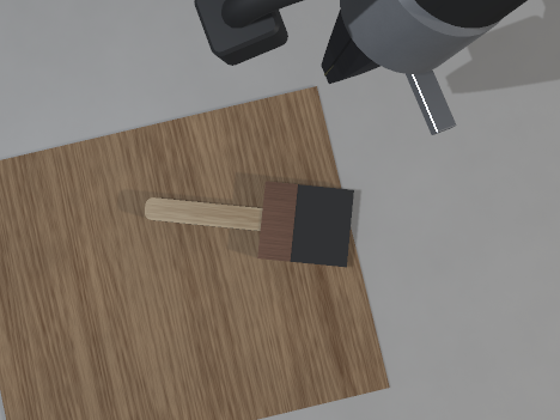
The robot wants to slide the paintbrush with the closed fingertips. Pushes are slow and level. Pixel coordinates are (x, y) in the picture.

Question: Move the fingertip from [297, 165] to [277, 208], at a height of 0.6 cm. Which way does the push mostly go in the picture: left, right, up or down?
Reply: down

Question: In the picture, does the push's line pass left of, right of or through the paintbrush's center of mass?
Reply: Through it

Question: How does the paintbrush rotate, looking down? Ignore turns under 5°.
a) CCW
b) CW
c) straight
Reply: c
